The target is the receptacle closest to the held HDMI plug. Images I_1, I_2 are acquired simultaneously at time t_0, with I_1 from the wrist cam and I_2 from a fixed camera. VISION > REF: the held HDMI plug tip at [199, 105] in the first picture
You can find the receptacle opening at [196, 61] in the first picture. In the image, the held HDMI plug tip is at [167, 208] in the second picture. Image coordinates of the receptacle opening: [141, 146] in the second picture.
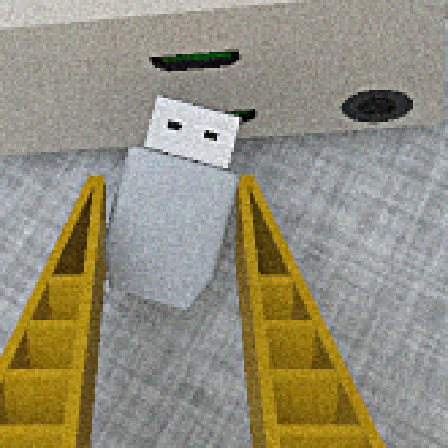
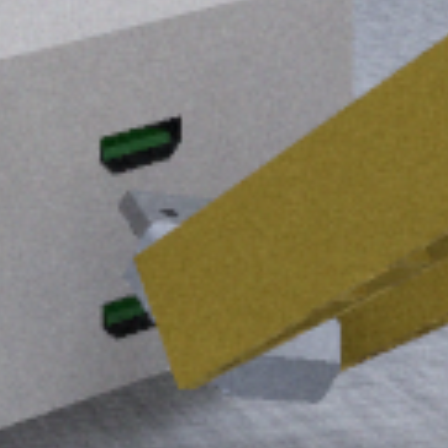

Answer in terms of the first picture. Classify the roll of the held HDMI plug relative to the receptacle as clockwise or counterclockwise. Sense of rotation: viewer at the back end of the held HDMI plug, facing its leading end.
clockwise
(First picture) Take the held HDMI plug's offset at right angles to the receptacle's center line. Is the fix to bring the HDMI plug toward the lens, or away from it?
Toward the lens, 7 mm.
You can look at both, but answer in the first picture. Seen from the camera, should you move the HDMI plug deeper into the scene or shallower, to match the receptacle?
Shallower
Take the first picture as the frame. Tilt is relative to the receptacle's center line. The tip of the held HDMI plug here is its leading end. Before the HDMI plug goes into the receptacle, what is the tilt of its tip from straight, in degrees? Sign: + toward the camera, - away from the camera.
+29°
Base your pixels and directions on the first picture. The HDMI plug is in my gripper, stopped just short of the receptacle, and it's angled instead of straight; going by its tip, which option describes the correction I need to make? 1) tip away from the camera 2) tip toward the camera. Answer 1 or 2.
1
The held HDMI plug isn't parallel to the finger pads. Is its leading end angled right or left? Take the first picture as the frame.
right
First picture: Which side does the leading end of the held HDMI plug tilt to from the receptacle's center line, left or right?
right
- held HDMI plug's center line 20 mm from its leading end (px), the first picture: [168, 223]
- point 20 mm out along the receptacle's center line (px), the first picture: [195, 175]
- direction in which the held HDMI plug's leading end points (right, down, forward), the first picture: [0.26, -0.96, 0.09]
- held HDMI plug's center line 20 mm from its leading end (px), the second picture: [240, 313]
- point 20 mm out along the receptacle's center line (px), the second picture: [270, 173]
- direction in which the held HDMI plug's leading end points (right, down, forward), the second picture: [-0.39, -0.61, 0.69]
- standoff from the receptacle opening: 4 mm
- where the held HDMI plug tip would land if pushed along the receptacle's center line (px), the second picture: [138, 202]
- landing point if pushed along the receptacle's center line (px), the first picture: [200, 81]
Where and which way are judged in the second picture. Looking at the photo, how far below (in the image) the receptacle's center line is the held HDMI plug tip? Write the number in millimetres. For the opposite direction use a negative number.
7
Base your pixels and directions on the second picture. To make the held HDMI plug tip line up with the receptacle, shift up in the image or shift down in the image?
up
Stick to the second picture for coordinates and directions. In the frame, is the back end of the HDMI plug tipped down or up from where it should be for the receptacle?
down
